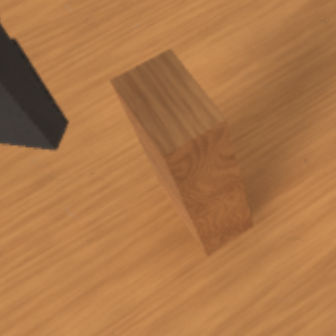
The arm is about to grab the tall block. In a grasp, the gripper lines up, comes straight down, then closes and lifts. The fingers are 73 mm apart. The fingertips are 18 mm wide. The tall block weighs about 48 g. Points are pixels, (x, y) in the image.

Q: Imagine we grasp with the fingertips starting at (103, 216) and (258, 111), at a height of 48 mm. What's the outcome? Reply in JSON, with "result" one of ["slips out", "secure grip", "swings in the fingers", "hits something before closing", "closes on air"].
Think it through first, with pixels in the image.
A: Way in: clear.
The fingers overlap it by 39 mm from their tips.
Width at the pads: 24 mm
Once gripped, the pads press on it head-on.
Weight: about 48 g
Center of mass: (190, 162), 1 mm horizontally from the middle of where it's gripped
The pads can hold that.
Answer: {"result": "secure grip"}
